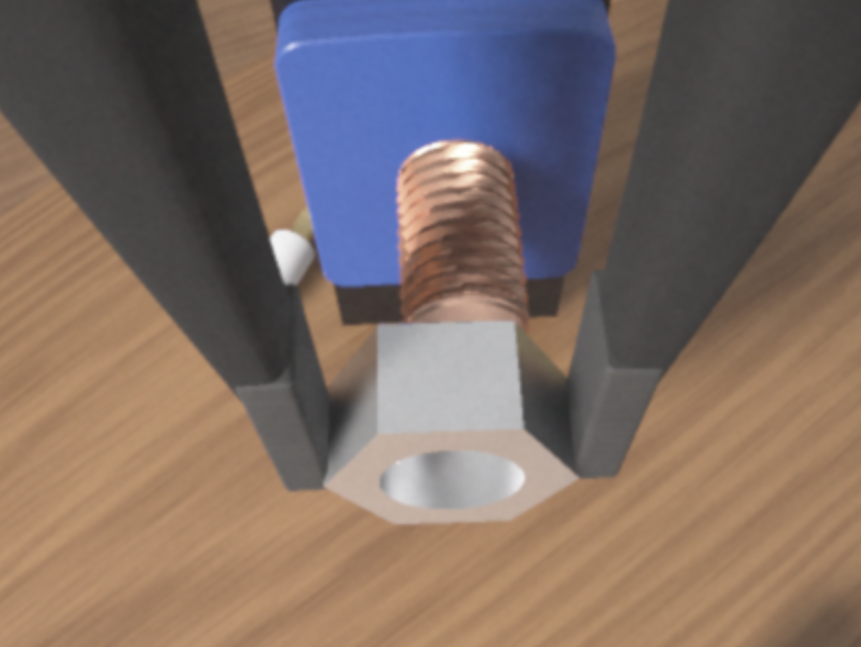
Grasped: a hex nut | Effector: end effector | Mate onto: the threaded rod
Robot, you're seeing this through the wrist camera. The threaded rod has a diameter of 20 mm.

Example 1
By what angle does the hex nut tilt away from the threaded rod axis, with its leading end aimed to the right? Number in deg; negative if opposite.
1
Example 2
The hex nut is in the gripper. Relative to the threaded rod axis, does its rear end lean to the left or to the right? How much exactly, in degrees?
Left, 1 deg
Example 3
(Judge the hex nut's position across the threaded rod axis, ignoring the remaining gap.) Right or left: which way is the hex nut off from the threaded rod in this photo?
It's off to the left.
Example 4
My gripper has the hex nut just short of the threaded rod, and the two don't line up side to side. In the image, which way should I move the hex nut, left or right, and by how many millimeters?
Right, 3.3 mm
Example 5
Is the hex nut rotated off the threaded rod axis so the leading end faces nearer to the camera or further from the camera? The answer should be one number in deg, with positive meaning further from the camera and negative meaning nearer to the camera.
2
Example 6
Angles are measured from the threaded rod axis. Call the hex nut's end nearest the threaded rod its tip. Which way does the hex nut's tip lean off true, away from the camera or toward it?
Away
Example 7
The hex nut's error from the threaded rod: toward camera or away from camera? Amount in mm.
Away from camera, 3.3 mm.
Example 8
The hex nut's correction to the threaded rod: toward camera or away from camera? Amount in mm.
Toward camera, 3.3 mm.
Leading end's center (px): (447, 380)
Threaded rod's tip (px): (466, 336)
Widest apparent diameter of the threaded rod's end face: 119 px
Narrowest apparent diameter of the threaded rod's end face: 61 px
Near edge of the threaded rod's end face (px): (465, 304)
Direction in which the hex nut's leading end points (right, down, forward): [-0.02, -0.94, 0.33]
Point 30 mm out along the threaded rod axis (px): (478, 523)
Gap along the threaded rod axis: 5.6 mm
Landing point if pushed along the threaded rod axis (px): (445, 348)
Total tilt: 2 deg
